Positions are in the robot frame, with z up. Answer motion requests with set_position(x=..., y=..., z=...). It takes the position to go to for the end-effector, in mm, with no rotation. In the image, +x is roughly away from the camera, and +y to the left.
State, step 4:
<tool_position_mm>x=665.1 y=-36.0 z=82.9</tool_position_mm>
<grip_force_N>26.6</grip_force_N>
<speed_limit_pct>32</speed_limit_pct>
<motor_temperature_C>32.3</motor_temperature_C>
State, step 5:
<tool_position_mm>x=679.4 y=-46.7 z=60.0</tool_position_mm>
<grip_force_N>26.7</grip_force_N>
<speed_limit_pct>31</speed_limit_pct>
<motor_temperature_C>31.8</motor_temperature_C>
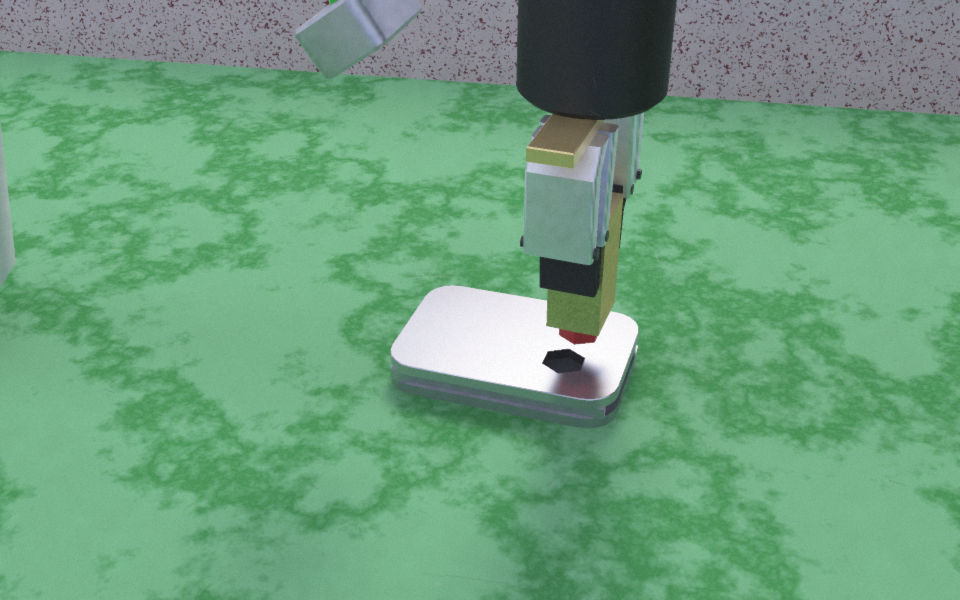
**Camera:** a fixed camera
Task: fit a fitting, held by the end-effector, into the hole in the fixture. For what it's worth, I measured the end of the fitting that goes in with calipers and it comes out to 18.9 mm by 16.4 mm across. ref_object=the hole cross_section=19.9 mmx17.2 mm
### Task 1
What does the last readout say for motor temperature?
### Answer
31.8 C
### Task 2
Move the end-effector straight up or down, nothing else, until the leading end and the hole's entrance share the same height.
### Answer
set_position(x=679.4, y=-46.7, z=48.9)
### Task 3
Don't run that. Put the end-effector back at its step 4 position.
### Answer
set_position(x=665.1, y=-36.0, z=82.9)
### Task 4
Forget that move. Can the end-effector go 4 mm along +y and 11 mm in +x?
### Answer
set_position(x=690.4, y=-42.7, z=60.0)
